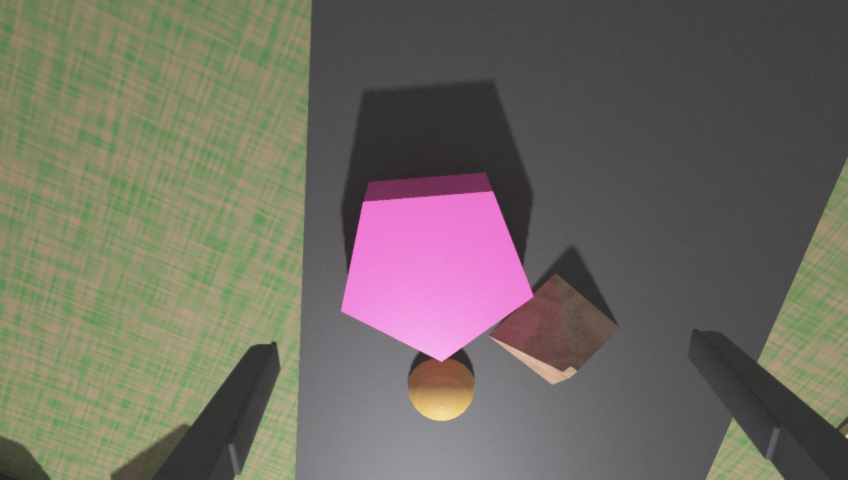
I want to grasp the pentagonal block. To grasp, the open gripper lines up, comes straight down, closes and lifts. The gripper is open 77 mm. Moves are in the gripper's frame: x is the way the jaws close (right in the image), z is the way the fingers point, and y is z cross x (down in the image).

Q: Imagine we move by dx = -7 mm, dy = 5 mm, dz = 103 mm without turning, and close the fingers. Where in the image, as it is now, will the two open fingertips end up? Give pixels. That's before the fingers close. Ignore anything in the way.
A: [328, 200] and [538, 194]

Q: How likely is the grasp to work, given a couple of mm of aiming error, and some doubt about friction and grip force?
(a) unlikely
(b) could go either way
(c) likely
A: c

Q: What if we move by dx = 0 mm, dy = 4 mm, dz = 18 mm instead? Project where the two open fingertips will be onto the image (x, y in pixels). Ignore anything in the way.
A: [300, 323] and [649, 312]

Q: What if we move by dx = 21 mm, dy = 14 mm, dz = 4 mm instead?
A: [393, 400] and [771, 389]

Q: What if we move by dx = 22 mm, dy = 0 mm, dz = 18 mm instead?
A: [399, 303] and [754, 293]
